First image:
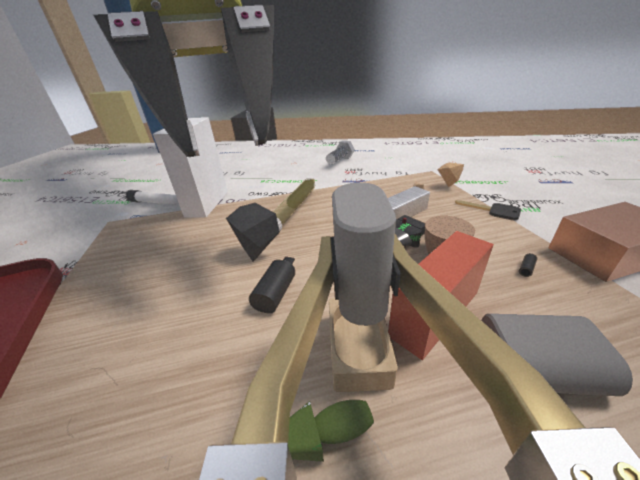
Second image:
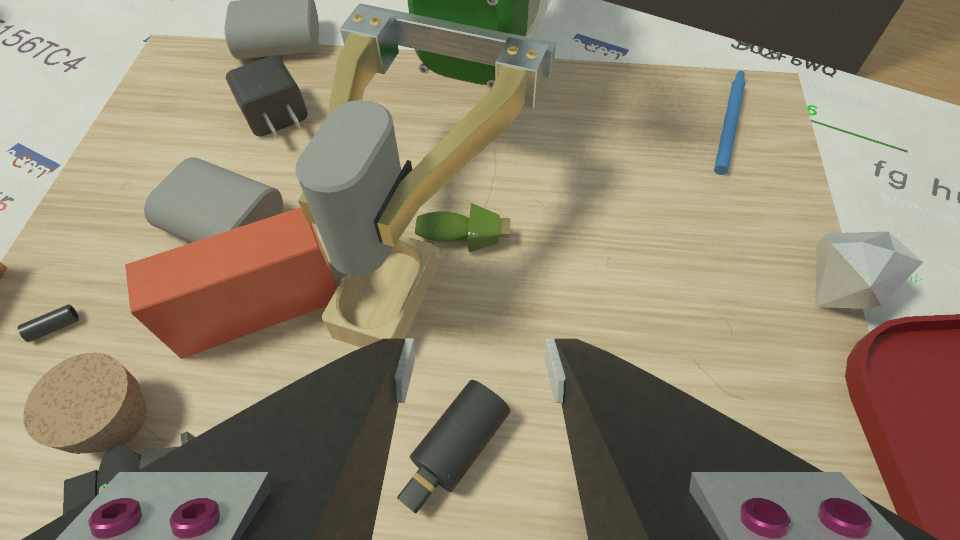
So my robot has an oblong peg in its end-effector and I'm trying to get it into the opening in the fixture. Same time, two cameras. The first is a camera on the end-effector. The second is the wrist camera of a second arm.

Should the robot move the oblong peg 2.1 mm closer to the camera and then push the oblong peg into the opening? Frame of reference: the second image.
Yes. It's already straight, so go ahead.
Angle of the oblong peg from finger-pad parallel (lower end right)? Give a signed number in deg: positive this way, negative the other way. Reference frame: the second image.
-1
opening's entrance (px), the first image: (358, 329)
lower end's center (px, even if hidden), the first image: (360, 293)
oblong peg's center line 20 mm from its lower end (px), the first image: (360, 261)
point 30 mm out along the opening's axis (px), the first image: (359, 289)
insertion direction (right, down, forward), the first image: [0.06, 0.83, 0.56]
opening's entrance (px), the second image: (380, 280)
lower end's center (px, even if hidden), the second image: (370, 234)
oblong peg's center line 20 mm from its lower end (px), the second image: (361, 200)
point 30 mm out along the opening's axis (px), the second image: (367, 239)
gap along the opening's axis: 29.9 mm
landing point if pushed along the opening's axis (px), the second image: (382, 275)
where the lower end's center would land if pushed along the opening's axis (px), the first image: (359, 333)
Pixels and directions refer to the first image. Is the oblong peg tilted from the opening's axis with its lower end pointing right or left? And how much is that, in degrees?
1° right
